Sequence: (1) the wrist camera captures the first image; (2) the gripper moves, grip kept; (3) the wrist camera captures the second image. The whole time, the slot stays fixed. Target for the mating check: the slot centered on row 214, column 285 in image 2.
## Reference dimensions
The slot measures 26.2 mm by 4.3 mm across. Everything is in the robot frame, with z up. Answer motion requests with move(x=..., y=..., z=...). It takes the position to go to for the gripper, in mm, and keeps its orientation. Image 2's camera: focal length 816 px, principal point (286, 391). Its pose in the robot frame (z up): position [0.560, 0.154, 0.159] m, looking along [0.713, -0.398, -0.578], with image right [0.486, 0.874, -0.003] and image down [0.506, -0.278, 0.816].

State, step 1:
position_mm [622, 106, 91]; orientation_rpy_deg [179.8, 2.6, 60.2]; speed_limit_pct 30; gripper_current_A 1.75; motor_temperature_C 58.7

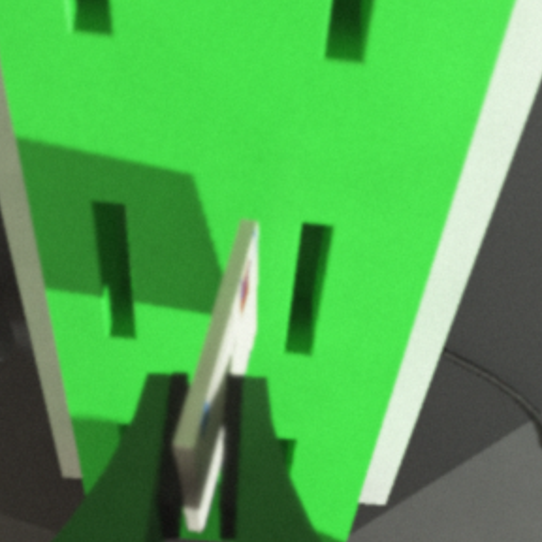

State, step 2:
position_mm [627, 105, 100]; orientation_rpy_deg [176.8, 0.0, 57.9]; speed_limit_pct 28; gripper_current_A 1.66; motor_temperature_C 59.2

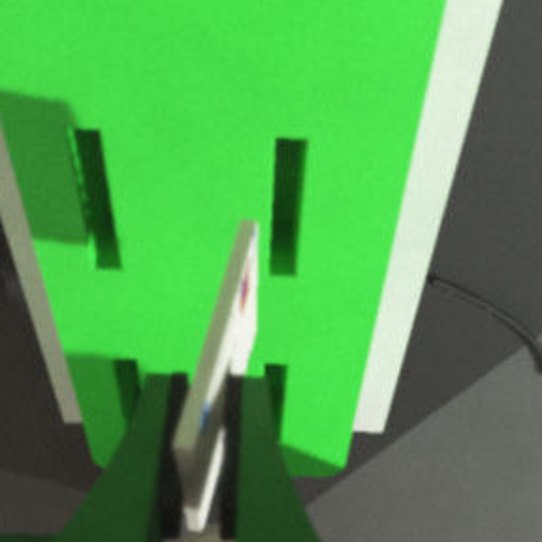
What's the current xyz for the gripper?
[627, 105, 100]
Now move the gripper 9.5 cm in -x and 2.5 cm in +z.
move(x=532, y=105, z=125)
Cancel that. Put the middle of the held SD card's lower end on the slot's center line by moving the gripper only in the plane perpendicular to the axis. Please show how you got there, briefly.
Now at [627, 105, 100]
Move by [3, 4, 0]
x: 627 + 3 = 630
y: 105 + 4 = 109
z: 100 + 0 = 100
Answer: move(x=630, y=109, z=100)
